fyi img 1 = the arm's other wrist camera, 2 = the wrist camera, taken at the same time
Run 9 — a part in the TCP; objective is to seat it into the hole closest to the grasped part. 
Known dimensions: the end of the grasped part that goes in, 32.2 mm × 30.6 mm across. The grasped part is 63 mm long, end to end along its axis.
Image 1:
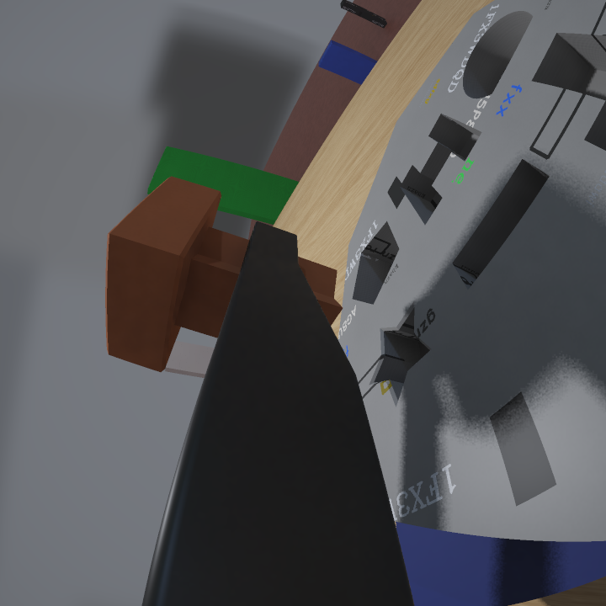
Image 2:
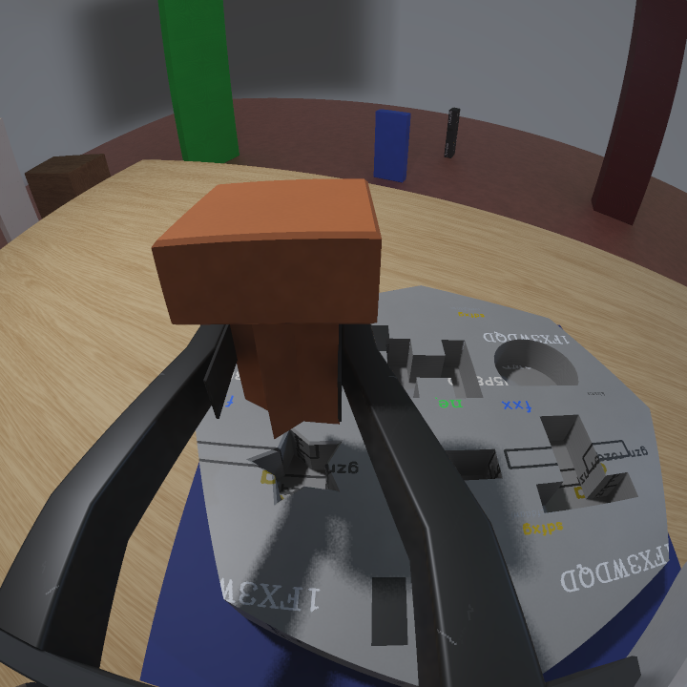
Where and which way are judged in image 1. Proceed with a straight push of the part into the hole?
No. Roll the part 2° clockwise, as seen from its rear end. Shift the part 3.9 mm toward the bottom of the picture and 2.0 mm toward the viewer. Then slide it straight in.
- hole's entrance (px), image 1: (396, 353)
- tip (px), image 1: (321, 319)
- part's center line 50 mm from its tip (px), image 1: (172, 272)
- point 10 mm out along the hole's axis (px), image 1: (372, 346)
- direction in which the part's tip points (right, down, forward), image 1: [0.93, 0.29, 0.23]
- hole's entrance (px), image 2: (298, 462)
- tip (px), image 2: (296, 400)
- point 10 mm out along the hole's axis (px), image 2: (295, 446)
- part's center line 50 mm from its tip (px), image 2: (281, 253)
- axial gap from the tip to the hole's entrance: 29.7 mm
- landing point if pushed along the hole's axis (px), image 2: (303, 454)
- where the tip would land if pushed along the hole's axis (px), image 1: (397, 342)
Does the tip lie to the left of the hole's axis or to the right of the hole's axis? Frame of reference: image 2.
right
